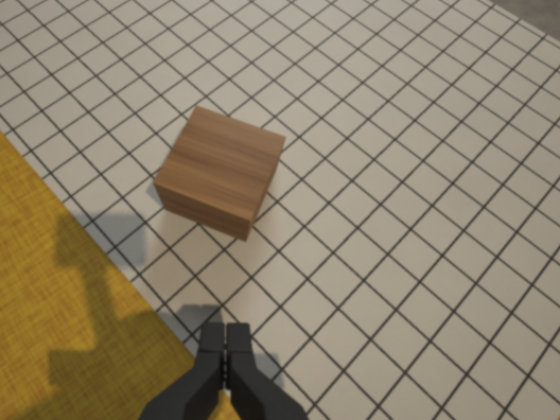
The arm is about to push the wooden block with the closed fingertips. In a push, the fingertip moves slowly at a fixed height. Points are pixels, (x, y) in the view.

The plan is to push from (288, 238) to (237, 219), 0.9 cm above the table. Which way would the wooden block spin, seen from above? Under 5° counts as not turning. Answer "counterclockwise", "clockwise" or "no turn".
clockwise
